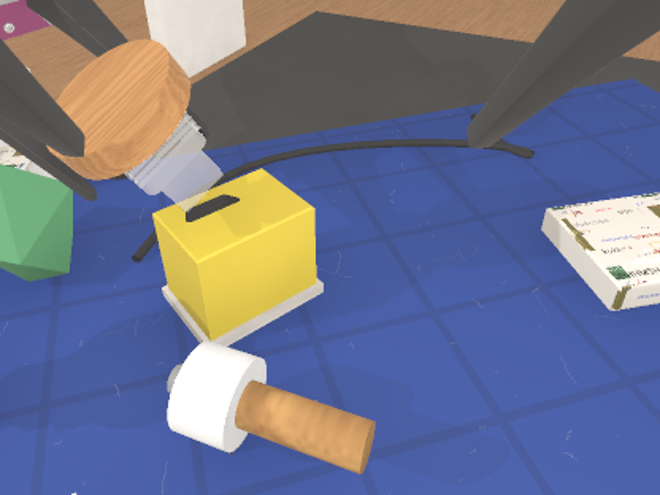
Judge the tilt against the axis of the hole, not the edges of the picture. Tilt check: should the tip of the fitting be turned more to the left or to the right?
left
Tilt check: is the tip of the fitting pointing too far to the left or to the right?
right
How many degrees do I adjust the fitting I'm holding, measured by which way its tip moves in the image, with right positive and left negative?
-26°
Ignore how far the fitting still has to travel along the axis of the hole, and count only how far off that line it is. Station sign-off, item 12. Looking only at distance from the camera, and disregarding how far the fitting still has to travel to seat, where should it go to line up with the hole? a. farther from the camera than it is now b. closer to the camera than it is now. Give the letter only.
b
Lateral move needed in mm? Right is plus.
2 mm
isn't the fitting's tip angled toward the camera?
no
